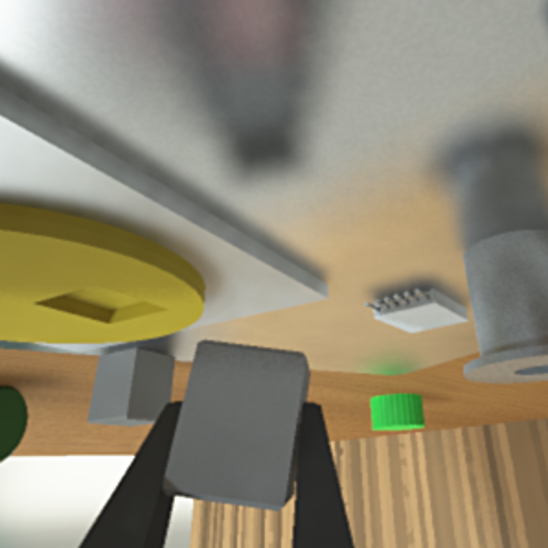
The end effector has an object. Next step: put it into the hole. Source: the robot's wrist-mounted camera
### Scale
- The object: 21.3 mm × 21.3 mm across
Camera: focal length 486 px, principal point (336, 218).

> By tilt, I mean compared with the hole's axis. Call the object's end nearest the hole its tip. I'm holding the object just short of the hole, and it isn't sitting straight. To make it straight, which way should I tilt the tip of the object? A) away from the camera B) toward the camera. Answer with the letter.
A
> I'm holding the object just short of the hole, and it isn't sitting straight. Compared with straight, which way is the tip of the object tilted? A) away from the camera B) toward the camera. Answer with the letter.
B
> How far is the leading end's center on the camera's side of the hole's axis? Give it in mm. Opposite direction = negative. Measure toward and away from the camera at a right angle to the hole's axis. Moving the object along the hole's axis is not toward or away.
24.1
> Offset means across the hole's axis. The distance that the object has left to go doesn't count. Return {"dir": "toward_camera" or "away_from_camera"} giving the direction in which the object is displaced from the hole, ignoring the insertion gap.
{"dir": "toward_camera"}
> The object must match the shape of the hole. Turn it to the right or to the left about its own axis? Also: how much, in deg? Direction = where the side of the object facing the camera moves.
28.2° left
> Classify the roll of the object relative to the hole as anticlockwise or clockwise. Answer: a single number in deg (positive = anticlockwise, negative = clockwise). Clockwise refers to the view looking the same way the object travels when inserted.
-28.2
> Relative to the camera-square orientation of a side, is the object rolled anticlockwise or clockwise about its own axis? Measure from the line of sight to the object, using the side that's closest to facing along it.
anticlockwise
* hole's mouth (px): (103, 306)
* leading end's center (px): (260, 354)
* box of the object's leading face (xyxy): [204, 339, 307, 368]
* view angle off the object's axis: 81.0°
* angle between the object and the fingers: 27.2°
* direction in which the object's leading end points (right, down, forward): [0.12, -0.89, 0.43]
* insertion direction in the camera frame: [-0.05, -0.88, 0.47]
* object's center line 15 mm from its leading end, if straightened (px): (257, 431)
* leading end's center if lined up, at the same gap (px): (90, 374)
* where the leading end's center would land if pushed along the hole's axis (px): (262, 282)
